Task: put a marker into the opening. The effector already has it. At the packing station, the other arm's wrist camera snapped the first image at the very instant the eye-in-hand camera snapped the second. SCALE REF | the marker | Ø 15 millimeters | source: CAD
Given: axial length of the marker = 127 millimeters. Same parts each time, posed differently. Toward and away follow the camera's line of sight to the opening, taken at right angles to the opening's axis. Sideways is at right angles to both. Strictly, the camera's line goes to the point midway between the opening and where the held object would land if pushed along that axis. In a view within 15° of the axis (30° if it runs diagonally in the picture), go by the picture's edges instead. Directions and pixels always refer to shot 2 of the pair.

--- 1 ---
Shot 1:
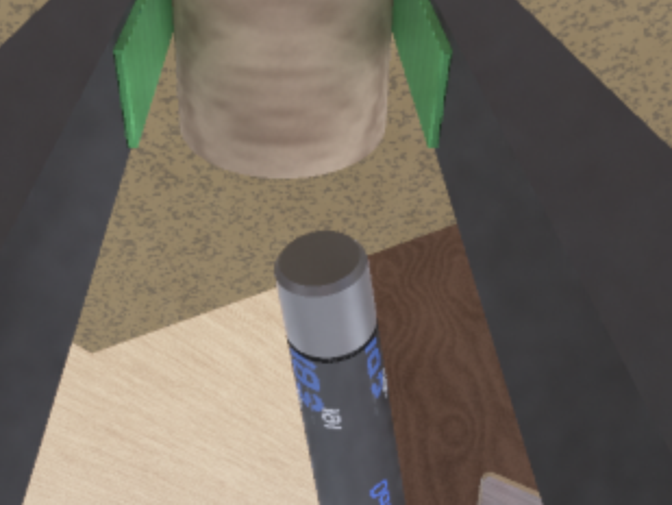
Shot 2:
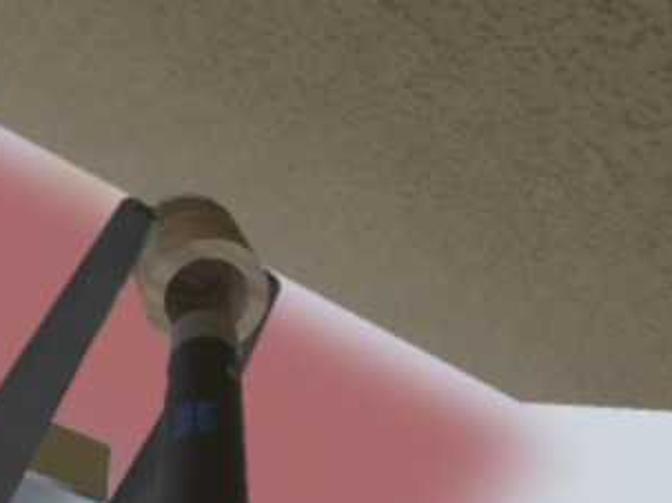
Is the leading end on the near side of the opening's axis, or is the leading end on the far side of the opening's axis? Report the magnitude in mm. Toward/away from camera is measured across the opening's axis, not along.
Near side, 4 mm

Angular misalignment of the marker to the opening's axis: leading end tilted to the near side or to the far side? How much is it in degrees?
Far side, 4.2 degrees
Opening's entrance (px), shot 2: (207, 298)
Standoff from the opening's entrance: 25 mm

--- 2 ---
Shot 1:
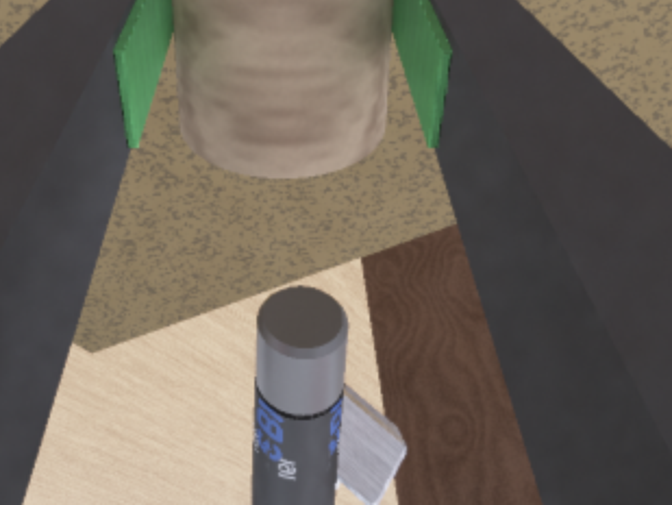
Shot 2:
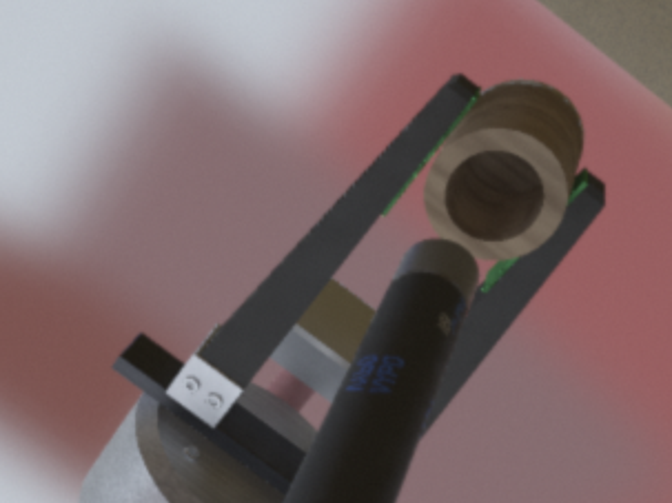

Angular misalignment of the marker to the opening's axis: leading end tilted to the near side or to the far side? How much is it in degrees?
Near side, 4.0 degrees
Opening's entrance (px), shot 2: (493, 197)
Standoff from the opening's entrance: 36 mm
